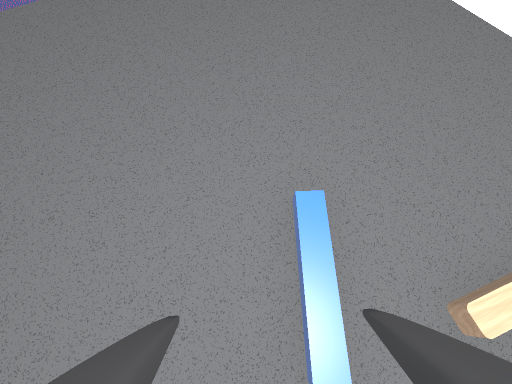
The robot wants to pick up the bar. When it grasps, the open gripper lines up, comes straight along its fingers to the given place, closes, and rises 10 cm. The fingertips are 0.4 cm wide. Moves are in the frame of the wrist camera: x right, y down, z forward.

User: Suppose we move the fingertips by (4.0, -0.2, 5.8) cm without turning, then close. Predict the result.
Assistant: It's held firmly, and lifts cleanly.

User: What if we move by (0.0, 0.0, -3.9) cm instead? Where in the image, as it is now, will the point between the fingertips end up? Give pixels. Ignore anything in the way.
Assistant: (277, 362)

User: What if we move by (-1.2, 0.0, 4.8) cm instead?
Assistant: (252, 284)

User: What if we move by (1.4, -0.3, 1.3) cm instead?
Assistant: (293, 299)

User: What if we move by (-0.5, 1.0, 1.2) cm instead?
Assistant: (262, 322)
